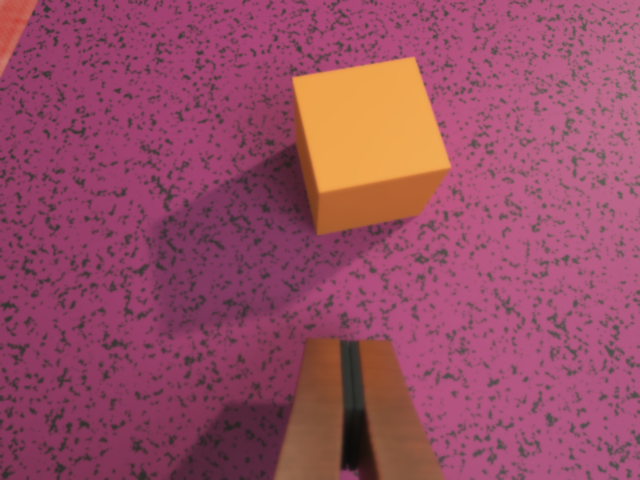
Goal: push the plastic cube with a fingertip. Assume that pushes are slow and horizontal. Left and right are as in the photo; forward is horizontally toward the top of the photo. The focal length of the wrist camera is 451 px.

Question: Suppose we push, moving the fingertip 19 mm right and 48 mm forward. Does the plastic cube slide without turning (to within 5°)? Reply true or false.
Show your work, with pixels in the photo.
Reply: The push goes from [346, 370] to [411, 191].
In the photo, it goes mostly up.
The center of mass is at [362, 152]. Projected to the push's height, it's at [359, 164].
The push's line passes right of the center of mass.
Pushing up, right of the center of mass, turns it counterclockwise.
Answer: false

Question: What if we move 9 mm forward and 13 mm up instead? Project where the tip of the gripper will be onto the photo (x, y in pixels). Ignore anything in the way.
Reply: [349, 325]
